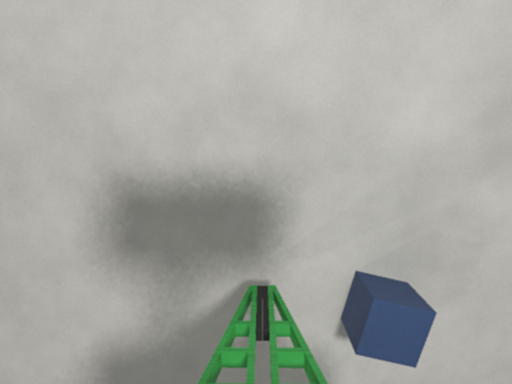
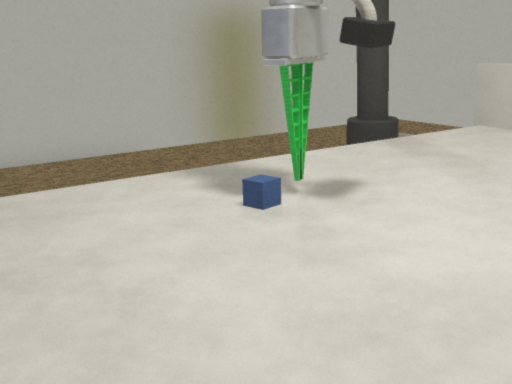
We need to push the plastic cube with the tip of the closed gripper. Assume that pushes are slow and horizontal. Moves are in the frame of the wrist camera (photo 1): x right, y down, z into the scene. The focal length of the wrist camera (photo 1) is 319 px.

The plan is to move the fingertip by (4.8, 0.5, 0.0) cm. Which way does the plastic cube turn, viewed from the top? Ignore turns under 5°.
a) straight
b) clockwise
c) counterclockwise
b

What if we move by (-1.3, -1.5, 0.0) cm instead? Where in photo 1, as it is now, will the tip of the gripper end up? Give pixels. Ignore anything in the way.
(234, 256)
